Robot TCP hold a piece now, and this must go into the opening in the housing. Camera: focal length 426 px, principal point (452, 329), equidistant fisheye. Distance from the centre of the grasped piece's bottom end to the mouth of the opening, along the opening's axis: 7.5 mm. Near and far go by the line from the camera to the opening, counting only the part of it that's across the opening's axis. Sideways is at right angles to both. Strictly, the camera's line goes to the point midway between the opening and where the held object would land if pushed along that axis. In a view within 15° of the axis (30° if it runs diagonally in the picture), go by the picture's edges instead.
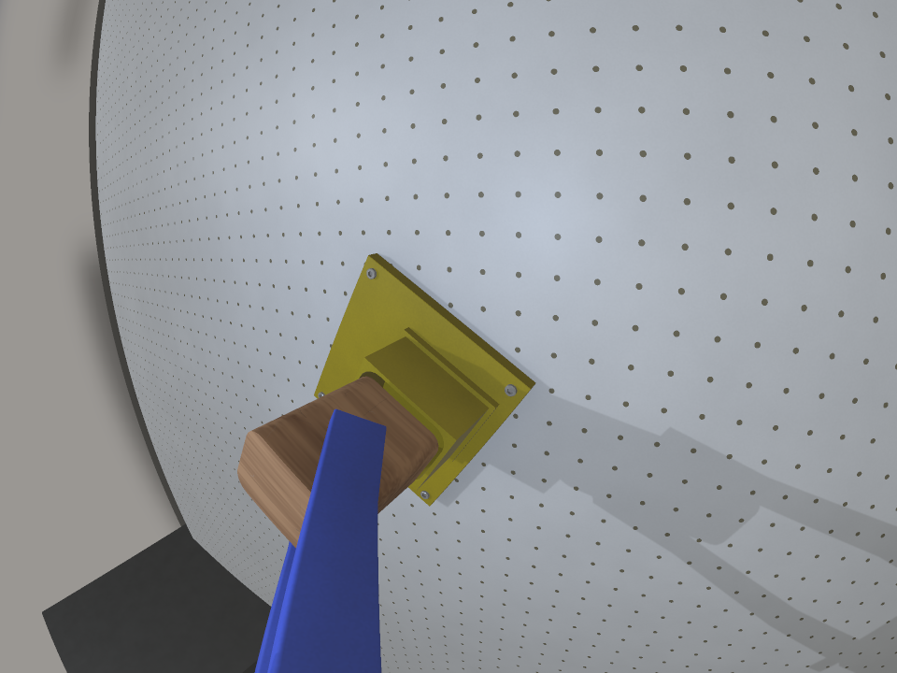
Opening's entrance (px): (390, 427)
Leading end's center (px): (385, 432)
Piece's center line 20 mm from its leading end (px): (349, 457)
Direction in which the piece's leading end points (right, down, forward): [0.46, -0.21, 0.86]
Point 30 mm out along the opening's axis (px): (335, 469)
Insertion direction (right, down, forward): [0.50, -0.28, 0.82]
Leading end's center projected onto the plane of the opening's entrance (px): (398, 422)
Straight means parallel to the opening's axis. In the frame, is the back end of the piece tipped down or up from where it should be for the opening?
up
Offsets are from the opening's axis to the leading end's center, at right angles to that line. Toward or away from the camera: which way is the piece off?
Toward the camera
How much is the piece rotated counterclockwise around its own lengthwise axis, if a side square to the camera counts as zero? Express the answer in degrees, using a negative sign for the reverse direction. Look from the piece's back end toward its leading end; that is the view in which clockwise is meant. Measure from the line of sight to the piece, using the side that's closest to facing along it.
16
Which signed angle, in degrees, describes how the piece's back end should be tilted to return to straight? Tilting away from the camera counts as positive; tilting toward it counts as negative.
+5°
